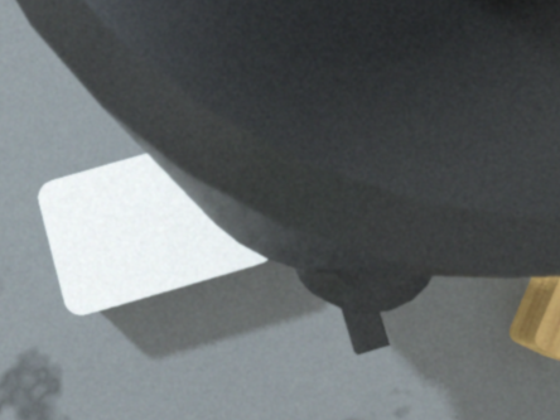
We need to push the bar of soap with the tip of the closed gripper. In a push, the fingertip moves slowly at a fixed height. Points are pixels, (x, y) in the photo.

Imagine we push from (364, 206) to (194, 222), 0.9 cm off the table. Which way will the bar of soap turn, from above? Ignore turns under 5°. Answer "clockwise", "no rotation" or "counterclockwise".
no rotation
